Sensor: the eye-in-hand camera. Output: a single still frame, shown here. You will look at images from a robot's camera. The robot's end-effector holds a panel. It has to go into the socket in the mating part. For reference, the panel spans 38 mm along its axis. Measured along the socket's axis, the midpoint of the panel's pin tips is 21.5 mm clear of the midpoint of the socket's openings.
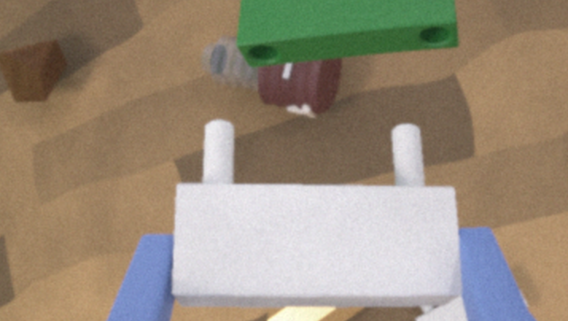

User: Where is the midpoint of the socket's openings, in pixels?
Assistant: x=347, y=45
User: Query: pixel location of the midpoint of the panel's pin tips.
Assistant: x=313, y=126
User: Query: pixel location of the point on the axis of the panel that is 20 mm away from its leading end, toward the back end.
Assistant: x=316, y=214
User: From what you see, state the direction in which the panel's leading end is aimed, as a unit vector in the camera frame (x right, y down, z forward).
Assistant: [-0.01, -0.95, 0.30]
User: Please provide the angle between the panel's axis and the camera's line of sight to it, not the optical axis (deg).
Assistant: 64°
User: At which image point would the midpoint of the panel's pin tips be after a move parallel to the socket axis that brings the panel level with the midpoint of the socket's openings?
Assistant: x=316, y=44
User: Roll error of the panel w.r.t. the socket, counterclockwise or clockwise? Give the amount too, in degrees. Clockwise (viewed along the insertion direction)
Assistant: clockwise, 19°
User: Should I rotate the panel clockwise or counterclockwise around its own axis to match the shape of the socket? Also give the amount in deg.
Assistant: counterclockwise, 19°
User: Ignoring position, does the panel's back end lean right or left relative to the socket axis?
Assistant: right
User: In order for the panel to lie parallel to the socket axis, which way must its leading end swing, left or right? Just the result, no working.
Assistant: right
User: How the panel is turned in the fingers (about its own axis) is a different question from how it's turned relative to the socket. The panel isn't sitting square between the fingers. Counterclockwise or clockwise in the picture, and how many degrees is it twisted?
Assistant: Clockwise, 6°
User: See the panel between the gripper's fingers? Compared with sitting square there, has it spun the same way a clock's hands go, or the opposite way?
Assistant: It has spun the same way as a clock's hands, by 6°.
